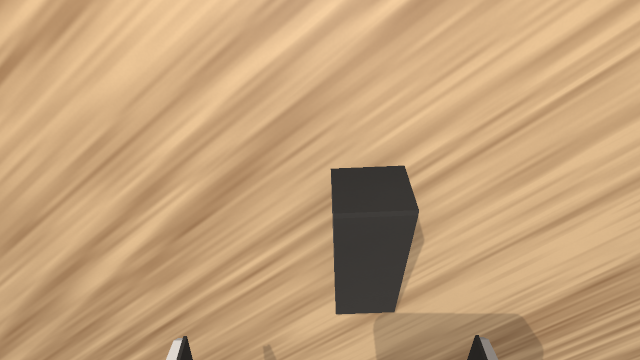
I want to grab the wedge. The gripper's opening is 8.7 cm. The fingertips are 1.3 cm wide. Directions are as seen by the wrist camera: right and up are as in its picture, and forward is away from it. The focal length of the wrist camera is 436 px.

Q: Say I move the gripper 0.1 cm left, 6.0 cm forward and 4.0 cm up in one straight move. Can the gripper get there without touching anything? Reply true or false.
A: false
